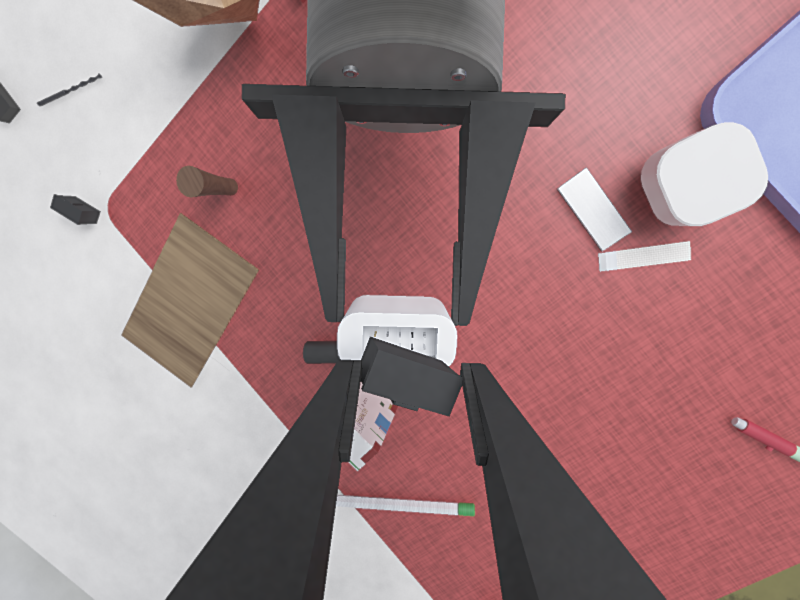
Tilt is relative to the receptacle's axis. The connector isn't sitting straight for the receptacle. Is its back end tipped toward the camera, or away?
Toward

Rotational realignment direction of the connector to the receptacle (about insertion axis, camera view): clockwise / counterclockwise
counterclockwise

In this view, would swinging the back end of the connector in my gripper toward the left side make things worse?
No

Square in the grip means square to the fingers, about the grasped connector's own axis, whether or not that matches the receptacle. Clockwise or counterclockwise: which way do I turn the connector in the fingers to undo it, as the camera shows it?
counterclockwise

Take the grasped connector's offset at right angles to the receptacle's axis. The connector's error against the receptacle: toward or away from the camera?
Away

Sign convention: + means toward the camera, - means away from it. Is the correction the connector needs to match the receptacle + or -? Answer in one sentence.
The correction is +.
